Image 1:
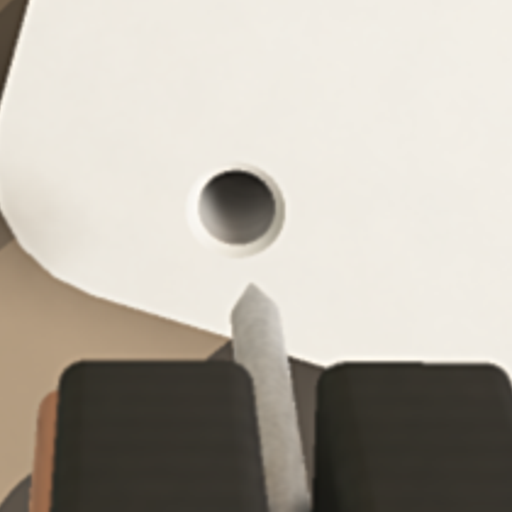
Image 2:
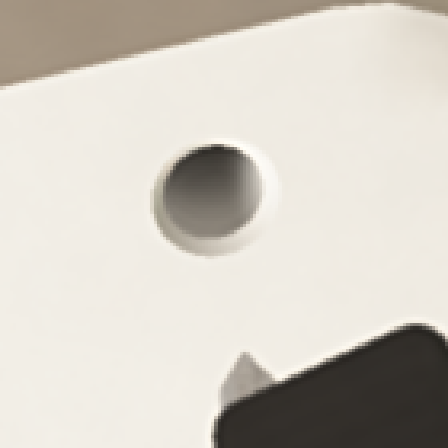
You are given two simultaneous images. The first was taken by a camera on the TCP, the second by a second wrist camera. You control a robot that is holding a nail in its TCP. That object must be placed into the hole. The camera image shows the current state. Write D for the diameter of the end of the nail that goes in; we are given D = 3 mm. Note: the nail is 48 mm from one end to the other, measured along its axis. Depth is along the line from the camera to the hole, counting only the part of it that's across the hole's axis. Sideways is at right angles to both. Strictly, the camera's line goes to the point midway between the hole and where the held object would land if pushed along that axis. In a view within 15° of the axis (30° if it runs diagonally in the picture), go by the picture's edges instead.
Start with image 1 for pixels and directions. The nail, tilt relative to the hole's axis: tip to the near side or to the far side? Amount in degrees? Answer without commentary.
5 degrees to the near side
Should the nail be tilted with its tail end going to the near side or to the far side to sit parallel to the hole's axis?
Near side
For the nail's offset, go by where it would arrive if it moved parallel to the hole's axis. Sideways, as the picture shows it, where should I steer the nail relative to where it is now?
Further left
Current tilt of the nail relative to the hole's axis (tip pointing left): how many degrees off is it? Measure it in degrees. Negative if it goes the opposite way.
7
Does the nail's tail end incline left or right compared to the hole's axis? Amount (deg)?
7 degrees right
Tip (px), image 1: (251, 286)
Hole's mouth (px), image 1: (235, 210)
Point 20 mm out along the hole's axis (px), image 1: (216, 304)
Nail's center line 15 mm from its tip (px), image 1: (266, 400)
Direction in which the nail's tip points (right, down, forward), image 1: [0.00, -0.29, 0.96]
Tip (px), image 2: (244, 356)
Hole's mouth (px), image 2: (215, 197)
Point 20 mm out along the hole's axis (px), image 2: (298, 378)
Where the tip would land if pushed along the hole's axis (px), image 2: (183, 213)
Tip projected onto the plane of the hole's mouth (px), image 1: (263, 212)
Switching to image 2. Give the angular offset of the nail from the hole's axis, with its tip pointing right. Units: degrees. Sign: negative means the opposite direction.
7
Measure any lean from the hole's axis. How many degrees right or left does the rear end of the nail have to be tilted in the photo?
7° right.
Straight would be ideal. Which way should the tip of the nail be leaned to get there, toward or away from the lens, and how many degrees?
Toward the lens, 6°
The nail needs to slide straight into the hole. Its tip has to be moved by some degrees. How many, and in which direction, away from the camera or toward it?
6 degrees, toward the camera.
